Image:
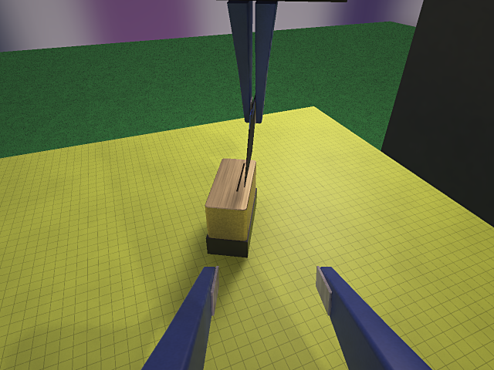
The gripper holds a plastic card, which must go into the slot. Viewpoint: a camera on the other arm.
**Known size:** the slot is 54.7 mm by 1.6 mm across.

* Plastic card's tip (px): (248, 168)
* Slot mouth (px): (240, 176)
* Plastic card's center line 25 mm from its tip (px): (249, 150)
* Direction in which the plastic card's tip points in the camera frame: [-0.06, 0.68, 0.73]
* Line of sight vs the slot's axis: 56°
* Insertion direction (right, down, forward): [0.00, 0.81, 0.59]
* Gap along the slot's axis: 12.5 mm
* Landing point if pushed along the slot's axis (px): (248, 178)
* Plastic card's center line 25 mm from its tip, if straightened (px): (248, 147)

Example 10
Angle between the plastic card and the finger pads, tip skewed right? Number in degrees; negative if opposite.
-5

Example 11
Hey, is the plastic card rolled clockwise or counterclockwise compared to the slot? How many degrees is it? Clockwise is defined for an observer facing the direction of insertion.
Clockwise, 1°

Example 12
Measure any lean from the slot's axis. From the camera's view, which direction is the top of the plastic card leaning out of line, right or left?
Right

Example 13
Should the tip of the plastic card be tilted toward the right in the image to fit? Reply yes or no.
yes

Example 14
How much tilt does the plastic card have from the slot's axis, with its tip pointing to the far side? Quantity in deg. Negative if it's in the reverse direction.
11

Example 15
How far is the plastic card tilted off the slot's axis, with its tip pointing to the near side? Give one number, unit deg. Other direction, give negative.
-11

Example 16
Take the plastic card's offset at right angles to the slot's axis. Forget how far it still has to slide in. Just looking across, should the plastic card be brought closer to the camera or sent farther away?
farther away

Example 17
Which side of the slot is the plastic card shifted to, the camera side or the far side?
The camera side, 4.0 mm.
